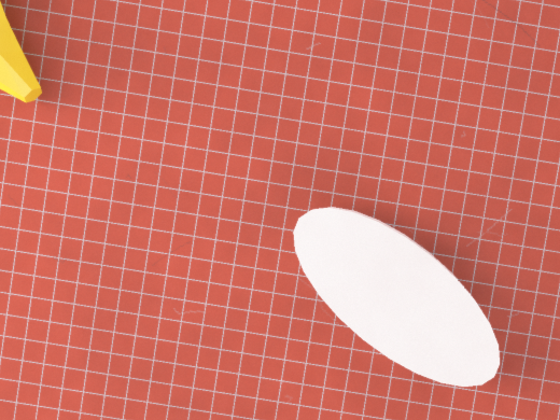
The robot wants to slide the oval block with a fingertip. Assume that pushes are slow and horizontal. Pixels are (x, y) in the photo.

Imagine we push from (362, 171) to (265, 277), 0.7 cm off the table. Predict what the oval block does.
It slides, and turns counterclockwise by about 30° (seen from above).
